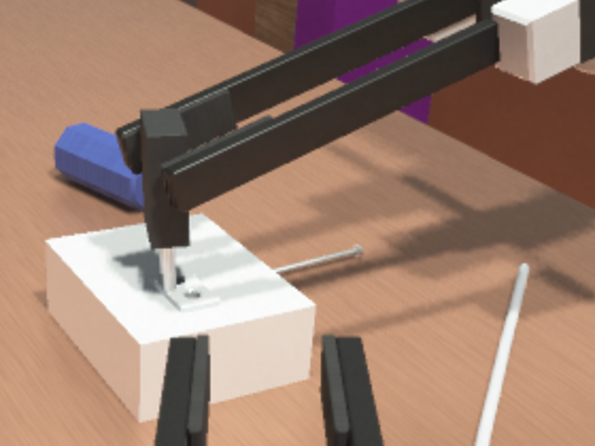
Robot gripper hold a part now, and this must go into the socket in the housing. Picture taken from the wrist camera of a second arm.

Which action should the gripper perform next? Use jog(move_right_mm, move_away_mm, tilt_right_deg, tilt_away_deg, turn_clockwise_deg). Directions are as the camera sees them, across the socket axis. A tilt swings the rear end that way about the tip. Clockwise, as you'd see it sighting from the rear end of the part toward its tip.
jog(4.1, -2.7, 3, 1, -20)
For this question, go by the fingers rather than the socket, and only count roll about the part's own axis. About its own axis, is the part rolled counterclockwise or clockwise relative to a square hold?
clockwise
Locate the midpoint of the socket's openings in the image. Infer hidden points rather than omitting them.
[184, 286]
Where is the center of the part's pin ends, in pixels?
[167, 279]
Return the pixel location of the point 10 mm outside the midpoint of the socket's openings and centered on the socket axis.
[185, 248]
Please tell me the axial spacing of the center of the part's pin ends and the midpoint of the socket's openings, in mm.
0.3 mm
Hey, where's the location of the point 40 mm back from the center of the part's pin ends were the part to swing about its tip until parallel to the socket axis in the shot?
[171, 120]
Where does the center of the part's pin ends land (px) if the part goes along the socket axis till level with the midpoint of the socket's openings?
[167, 280]
